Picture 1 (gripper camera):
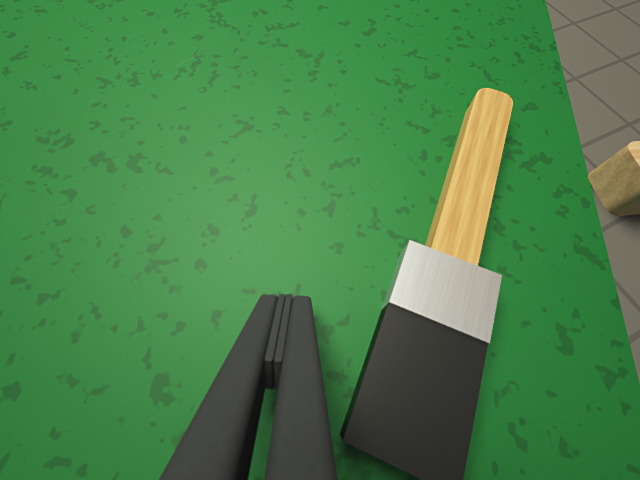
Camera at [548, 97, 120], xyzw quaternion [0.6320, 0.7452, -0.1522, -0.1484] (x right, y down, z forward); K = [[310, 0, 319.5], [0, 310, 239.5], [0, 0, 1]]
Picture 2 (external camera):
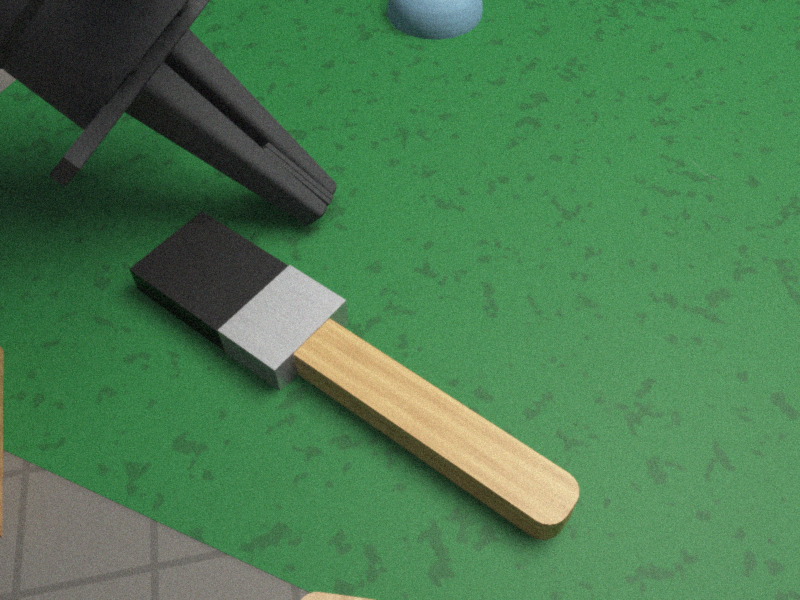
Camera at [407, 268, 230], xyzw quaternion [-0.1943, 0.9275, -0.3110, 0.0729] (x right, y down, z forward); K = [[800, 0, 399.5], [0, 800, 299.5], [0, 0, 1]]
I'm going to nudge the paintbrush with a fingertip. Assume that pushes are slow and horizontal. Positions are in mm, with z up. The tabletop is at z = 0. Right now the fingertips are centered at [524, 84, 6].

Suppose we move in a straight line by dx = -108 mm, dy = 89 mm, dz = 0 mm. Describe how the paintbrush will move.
It slides, and turns clockwise by about 10° (seen from above).
